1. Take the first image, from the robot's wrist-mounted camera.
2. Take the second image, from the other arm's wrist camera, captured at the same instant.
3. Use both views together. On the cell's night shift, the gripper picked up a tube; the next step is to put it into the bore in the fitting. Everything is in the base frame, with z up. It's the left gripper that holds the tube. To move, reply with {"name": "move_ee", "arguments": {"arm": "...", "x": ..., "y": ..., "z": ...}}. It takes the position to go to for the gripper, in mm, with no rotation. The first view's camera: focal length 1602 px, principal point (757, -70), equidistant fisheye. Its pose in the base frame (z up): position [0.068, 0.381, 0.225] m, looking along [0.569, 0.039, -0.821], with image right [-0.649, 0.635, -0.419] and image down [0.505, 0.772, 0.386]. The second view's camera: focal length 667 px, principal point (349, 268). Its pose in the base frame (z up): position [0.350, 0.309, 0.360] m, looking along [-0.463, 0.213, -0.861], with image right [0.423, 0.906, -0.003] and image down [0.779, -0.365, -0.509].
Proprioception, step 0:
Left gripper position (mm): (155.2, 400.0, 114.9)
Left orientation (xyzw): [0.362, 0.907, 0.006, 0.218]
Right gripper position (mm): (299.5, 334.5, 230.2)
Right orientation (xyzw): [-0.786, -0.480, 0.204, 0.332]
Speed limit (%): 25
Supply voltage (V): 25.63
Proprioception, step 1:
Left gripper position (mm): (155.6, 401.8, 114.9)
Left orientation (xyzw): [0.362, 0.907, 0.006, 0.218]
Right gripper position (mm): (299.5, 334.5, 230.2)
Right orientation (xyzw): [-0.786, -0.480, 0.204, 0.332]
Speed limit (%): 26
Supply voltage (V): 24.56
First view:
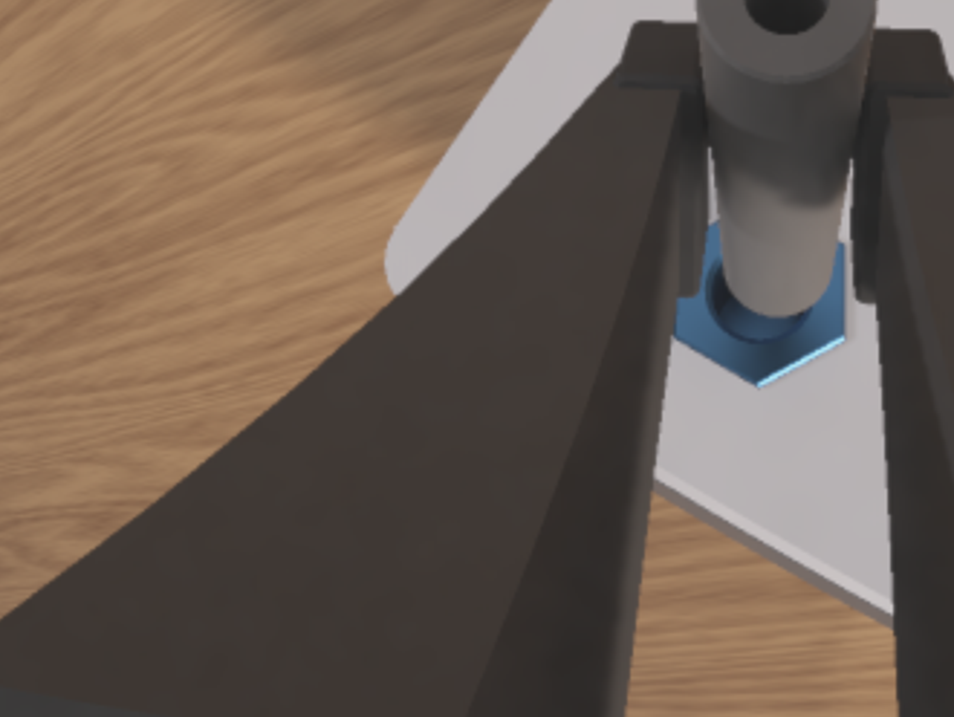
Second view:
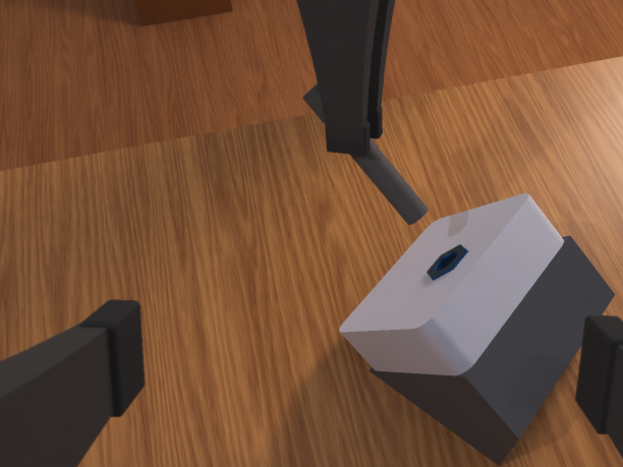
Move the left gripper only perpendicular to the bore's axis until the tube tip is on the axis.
{"name": "move_ee", "arguments": {"arm": "left", "x": 156.4, "y": 398.6, "z": 113.9}}

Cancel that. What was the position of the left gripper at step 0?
(155.2, 400.0, 114.9)
